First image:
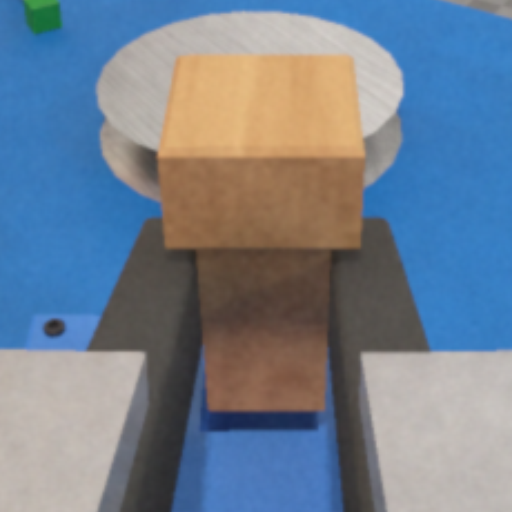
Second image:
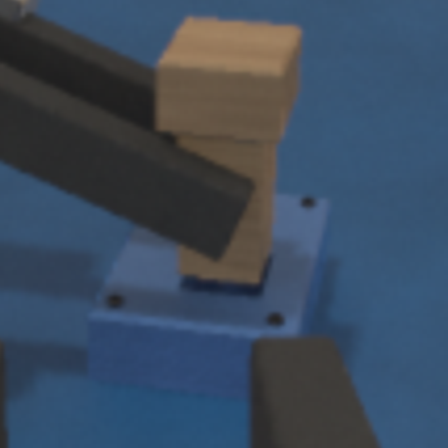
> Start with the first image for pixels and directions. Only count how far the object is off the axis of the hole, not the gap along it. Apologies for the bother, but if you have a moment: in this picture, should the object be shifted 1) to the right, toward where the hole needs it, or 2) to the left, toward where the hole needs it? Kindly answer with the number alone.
2

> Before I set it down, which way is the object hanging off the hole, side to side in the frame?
Right

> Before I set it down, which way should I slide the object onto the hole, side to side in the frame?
Left
